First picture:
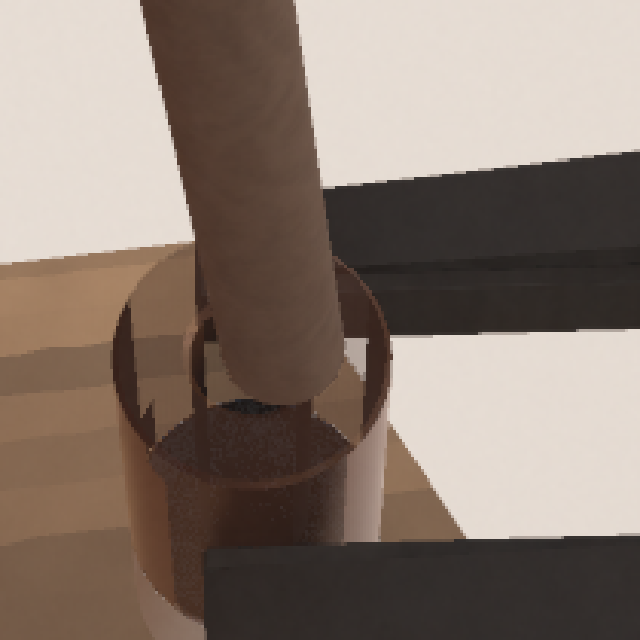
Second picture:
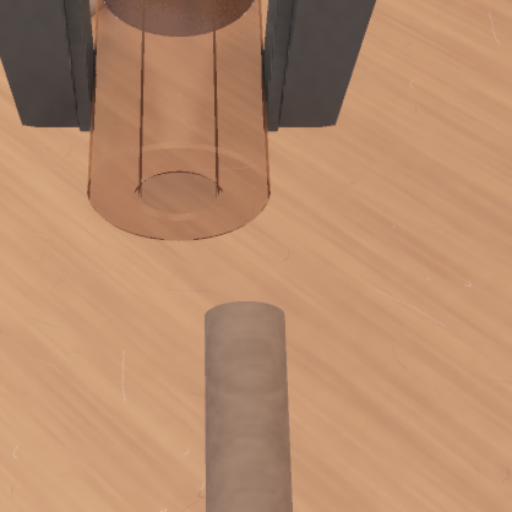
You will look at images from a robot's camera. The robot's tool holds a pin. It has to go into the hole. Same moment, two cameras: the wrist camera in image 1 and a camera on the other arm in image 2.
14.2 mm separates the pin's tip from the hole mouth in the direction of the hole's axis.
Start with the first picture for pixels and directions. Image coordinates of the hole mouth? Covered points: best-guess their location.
(251, 354)

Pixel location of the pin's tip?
(283, 348)

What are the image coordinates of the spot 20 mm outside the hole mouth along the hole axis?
(249, 215)

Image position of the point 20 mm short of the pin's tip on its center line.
(254, 196)

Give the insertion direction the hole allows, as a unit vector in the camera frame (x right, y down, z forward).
[0.05, 0.54, 0.84]

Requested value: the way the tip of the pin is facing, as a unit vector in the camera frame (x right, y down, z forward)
[0.13, 0.54, 0.83]

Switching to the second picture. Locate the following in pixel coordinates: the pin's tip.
(244, 316)

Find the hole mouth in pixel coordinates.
(178, 197)

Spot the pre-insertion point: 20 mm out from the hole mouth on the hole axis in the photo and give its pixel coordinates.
(178, 382)

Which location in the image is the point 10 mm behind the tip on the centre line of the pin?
(247, 421)

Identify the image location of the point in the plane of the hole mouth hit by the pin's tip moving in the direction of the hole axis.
(240, 187)

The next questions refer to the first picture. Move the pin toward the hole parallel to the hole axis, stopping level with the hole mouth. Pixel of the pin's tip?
(283, 440)

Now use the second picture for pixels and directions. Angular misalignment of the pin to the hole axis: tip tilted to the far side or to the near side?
near side

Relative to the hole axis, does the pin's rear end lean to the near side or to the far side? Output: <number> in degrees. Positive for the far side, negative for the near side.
+5

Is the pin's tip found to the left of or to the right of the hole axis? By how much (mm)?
6.2 mm right

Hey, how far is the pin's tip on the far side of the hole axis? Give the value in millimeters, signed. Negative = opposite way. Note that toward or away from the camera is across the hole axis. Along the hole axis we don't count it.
-1.6

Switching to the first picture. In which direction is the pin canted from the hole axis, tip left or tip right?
right

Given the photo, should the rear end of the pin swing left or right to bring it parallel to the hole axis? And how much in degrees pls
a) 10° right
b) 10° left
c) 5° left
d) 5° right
d

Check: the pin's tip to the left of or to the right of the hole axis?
right
